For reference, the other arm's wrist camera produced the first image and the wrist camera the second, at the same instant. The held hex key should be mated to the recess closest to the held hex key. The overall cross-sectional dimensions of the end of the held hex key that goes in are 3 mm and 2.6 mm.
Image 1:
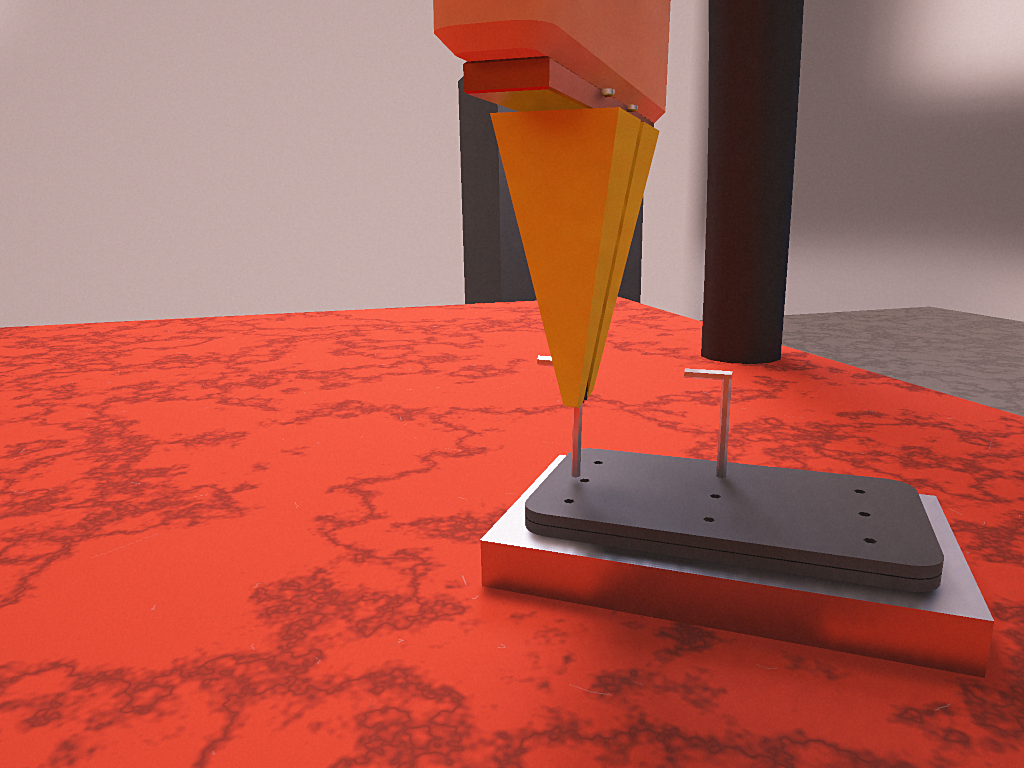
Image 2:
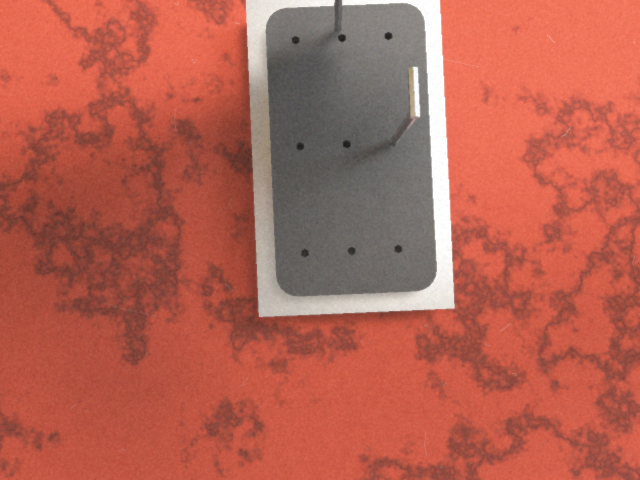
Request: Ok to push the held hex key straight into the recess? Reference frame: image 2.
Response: Not yet. Swing the held hex key's top 2° away from the camera, pivoting on its tip. Move the held hex key 2.0 mm right and 2.3 mm towards the camera. Then slide it straight in.
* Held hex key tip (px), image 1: [575, 475]
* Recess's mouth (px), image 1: [584, 480]
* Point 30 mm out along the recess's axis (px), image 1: [585, 388]
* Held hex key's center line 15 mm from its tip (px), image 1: [576, 431]
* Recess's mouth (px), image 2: [342, 38]
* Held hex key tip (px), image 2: [337, 28]
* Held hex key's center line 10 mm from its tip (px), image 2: [338, 14]
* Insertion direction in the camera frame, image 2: [0.00, 0.01, 1.00]
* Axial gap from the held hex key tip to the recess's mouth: 1.9 mm
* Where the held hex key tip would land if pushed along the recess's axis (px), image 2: [337, 31]
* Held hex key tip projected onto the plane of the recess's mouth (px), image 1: [575, 481]
